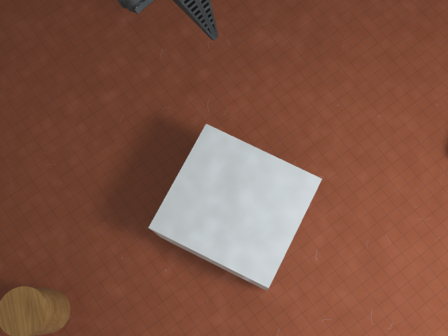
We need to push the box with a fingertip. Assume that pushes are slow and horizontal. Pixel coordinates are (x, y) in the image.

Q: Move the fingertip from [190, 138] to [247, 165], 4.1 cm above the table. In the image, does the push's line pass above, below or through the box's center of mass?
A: Above it

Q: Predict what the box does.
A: It slides, and turns clockwise by about 25° (seen from above).
